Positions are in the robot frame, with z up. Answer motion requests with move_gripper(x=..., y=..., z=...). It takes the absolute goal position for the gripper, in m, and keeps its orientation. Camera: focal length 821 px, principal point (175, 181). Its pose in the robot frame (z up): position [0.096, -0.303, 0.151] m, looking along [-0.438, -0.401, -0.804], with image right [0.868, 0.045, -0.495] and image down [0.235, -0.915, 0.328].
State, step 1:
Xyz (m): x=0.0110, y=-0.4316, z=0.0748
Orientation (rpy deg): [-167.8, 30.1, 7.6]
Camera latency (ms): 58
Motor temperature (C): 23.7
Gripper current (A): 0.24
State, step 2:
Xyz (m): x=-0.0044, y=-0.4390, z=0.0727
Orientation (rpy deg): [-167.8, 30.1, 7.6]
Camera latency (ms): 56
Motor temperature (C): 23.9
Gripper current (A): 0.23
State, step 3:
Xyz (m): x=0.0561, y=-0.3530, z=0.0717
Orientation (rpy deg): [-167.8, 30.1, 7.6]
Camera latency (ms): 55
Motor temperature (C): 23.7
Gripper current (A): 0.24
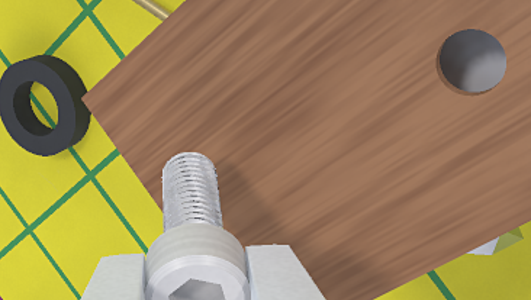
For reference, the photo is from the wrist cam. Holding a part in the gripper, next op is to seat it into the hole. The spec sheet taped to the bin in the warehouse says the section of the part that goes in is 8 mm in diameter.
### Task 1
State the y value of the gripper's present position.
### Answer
-0.3530

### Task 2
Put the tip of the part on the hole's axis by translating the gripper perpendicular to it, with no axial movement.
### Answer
move_gripper(x=0.0902, y=-0.3324, z=0.0717)
